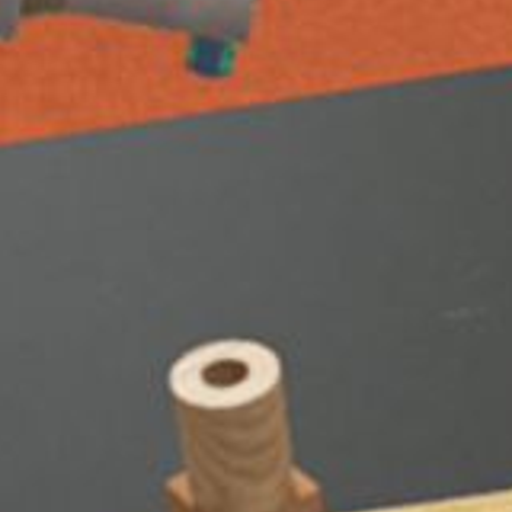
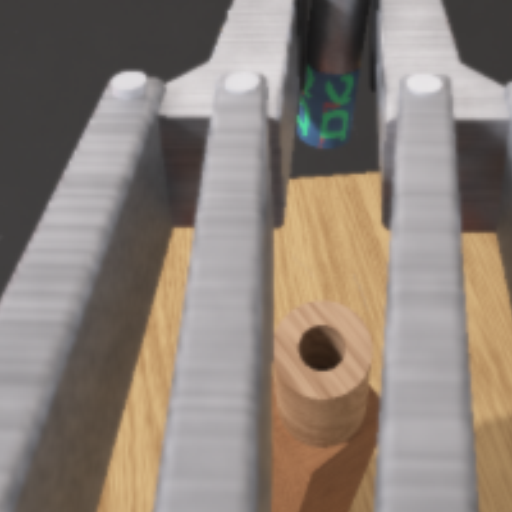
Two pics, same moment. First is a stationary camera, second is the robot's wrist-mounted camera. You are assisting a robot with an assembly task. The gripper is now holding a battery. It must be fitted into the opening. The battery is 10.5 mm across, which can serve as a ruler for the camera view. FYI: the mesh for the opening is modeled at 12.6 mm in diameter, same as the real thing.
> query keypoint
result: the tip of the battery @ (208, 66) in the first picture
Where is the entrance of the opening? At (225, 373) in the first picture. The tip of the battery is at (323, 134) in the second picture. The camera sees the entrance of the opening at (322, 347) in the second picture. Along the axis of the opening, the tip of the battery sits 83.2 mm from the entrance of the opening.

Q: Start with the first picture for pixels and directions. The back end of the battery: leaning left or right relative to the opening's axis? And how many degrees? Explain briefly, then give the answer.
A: Tip at (208, 66)
10 mm back along its center line: (215, 27)
If it were straight, that would be at (202, 24)
The difference has a component of 12.8 px right
At about 4.63 px/mm, that's 12.8 / 4.63 = 2.8 mm
Its back end leans asin(2.8 / 10) = 16° that way, so its tip points left
So: 16 deg right

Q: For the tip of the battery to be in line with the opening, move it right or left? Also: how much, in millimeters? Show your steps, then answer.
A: Tip at (208, 66), opening at (225, 373)
Gap along the axis ≈ 83.2 mm
Pushed straight in, it lands at (250, 371)
Its miss has a component of 25.1 px right
Scale that way ≈ 4.11 px/mm
Offset = 25.1 / 4.11 = 6.1 mm
So: 6.1 mm left
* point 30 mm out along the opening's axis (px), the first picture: (209, 270)
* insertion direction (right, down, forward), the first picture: [0.08, 0.84, 0.54]
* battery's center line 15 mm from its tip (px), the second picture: (331, 68)
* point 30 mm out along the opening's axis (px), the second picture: (322, 293)
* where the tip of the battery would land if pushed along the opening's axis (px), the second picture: (321, 325)
